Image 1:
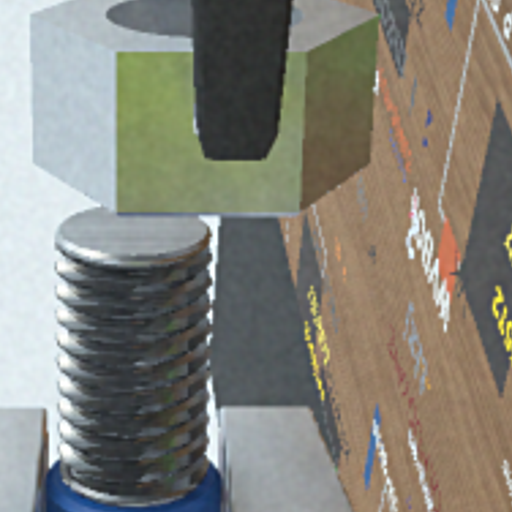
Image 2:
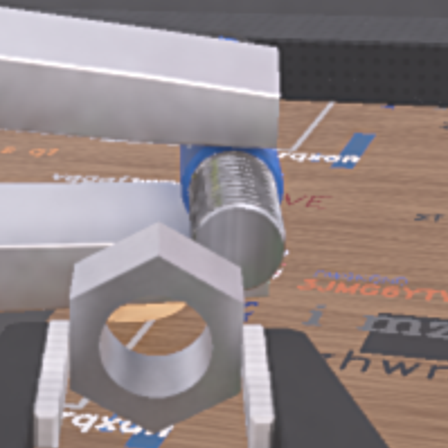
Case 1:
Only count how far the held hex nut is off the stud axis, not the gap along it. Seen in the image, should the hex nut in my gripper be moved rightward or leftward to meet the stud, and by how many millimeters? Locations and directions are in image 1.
Leftward, 4.7 mm
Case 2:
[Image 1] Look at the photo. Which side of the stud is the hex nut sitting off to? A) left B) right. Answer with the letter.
B
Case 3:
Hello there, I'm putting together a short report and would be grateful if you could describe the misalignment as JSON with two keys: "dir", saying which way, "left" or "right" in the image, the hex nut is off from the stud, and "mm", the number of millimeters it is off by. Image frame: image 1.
{"dir": "right", "mm": 4.7}
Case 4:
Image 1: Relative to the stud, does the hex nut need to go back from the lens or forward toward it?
Back from the lens, 9.7 mm.
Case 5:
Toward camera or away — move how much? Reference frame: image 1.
9.7 mm away from the camera.
